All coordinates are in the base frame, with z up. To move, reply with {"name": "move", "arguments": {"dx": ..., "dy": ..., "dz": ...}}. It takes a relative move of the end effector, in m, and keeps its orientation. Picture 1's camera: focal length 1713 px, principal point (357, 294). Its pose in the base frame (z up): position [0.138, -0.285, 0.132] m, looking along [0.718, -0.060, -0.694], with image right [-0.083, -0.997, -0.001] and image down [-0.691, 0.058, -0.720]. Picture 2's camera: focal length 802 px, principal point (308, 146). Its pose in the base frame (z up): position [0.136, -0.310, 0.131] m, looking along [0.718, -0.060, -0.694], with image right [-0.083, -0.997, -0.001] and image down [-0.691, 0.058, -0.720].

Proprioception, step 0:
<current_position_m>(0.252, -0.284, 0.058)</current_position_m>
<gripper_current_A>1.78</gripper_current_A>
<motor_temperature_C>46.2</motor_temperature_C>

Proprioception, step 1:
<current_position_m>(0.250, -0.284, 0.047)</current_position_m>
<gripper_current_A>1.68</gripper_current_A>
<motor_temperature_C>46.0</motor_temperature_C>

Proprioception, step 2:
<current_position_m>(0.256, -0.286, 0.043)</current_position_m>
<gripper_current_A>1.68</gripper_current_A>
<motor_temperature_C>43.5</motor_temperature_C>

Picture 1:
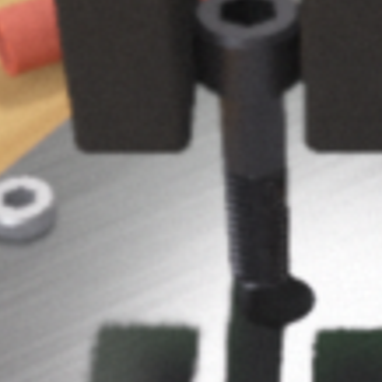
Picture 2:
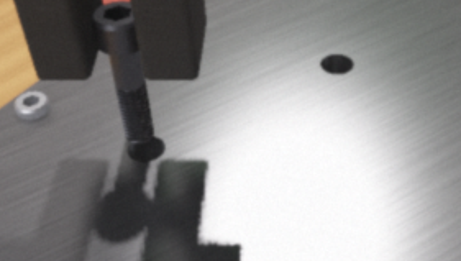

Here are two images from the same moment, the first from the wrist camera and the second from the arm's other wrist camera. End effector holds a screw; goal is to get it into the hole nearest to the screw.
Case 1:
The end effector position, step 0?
(0.252, -0.284, 0.058)
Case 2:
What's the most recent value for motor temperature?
43.5 C
